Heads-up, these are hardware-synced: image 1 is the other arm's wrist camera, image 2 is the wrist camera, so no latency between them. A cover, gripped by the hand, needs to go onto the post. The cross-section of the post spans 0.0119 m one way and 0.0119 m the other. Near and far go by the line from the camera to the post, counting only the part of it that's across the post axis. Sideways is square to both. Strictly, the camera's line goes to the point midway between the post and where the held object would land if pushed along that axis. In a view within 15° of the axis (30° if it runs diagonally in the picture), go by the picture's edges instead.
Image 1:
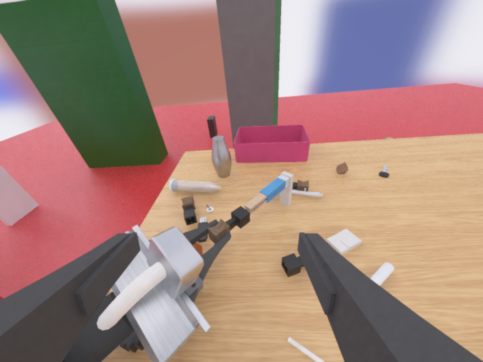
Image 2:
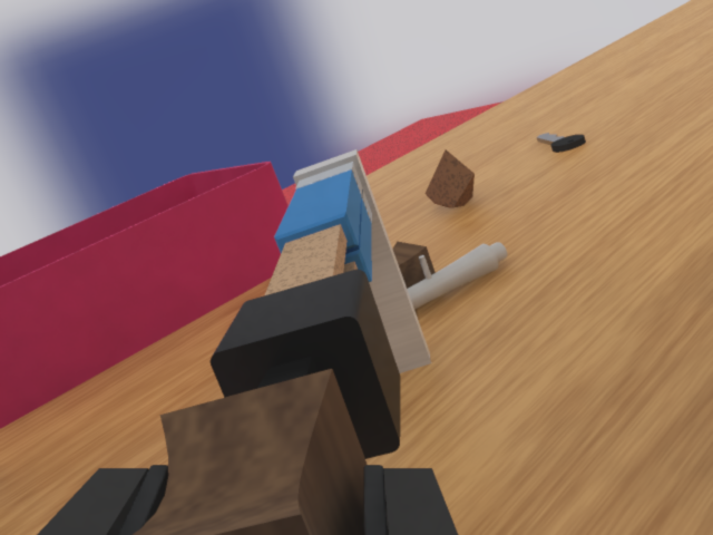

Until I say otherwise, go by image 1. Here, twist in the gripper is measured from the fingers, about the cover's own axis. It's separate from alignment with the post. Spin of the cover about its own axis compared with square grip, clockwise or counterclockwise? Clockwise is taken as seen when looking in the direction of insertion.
Counterclockwise
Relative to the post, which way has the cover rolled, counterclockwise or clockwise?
Clockwise
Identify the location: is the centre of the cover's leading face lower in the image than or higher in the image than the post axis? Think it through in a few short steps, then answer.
Leading end at [245, 213], post at [247, 210]
Gap along the axis ≈ 6.6 mm
Pushed straight on, it lands at [248, 211]
Its miss has a component of 1.5 px toward the bottom of the picture
Scale that way ≈ 0.72 px/mm
Offset = 1.5 / 0.72 = 2.1 mm
Final answer: Lower
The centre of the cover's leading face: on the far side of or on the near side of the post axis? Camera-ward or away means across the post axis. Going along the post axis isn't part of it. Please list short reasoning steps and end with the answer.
Image 1: leading end at [245, 213], post at [247, 210]
Image 2: leading end at [322, 343], post at [309, 330]
Let g be the gap along the axis, d the offset away from image 1's camera, and s the offset downward in image 1
s ≈ 2.1 mm
In image 1 it looks 5.1 mm out along the axis: 0.87 g + 0.49 d = 5.1
In image 2 it looks 1.4 mm out along the axis: 0.4 g + 0.91 d + 0.07 s = 1.4
Solving: g = 6.8 mm, d = -1.6 mm
Final answer: Near side
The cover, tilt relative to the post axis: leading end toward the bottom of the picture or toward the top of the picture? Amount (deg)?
Down, 3 degrees
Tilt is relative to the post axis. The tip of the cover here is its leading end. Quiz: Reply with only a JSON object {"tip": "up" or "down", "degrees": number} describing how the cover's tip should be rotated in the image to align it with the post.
{"tip": "up", "degrees": 3}
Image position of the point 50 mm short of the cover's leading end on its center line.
[216, 234]
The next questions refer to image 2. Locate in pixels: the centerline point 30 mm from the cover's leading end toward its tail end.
[291, 460]
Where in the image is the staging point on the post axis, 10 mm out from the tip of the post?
[303, 358]
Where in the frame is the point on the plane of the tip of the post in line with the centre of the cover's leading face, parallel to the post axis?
[324, 325]
